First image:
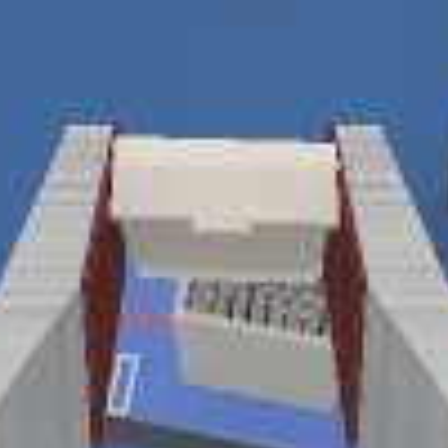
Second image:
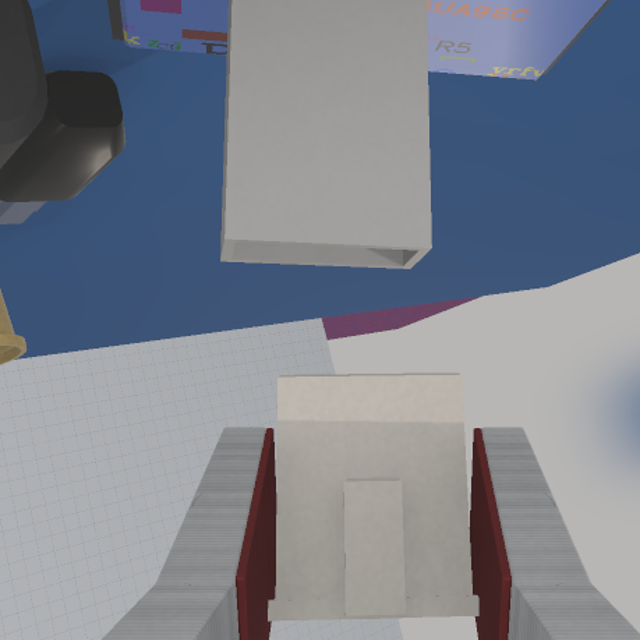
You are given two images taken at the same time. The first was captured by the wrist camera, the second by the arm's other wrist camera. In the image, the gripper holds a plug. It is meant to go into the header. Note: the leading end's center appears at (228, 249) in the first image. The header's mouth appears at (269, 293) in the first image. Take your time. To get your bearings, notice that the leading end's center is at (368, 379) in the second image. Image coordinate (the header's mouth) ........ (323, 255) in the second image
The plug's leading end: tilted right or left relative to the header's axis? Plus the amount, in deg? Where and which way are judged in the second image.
Left, 1°
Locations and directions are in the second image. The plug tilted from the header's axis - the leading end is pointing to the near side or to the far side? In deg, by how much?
Far side, 5°
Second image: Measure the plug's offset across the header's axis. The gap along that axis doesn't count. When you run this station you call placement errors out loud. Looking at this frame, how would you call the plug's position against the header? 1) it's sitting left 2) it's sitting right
2
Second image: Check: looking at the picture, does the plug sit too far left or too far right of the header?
Too far right
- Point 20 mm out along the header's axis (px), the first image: (274, 239)
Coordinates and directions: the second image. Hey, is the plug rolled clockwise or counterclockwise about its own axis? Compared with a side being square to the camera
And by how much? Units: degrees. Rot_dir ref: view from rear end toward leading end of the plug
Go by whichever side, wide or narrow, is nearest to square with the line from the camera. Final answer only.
Clockwise, 2°
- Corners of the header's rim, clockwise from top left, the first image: (196, 248), (353, 279), (345, 341), (183, 308)
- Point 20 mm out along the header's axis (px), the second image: (322, 426)
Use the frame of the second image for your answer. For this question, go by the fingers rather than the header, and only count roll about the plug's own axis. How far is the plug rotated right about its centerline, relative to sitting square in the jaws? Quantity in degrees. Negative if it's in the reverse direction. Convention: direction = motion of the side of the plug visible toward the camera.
2
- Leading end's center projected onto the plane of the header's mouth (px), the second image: (368, 256)
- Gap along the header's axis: 14.7 mm
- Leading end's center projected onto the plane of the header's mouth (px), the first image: (229, 288)
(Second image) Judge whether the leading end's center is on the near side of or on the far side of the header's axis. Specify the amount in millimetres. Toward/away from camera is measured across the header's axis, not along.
Far side, 0.6 mm
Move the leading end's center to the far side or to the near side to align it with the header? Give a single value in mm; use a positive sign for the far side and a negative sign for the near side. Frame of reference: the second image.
-0.6
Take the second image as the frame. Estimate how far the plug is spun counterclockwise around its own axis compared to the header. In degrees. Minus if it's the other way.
9
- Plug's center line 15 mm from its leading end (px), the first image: (226, 211)
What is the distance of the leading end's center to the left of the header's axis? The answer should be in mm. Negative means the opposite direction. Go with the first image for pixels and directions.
5.3
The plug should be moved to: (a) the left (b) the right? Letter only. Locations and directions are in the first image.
b
